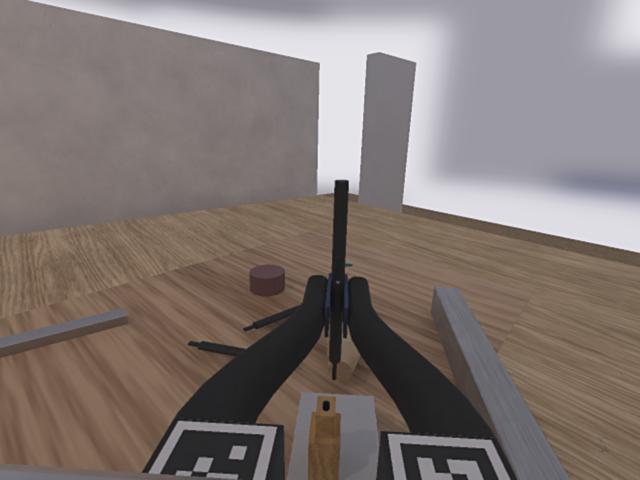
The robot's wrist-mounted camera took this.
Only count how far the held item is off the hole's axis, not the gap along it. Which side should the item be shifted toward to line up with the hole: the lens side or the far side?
the lens side
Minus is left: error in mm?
2.3 mm
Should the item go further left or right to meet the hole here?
left
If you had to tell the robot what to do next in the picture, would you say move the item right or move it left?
I'd say move it left.
